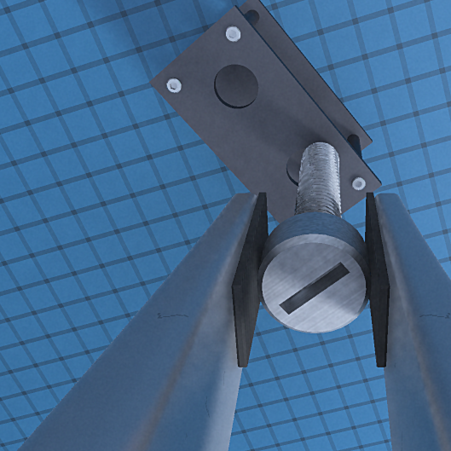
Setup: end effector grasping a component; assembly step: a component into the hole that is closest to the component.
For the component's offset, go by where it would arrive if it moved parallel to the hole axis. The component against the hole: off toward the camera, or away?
toward the camera
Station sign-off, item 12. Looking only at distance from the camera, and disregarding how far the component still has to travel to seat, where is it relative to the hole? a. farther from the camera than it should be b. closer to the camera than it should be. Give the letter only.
b
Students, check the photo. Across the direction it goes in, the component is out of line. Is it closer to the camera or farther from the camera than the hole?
Closer
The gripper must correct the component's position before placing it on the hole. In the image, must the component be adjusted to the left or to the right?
To the left
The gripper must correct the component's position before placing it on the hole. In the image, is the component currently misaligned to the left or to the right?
To the right
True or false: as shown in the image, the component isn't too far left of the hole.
True
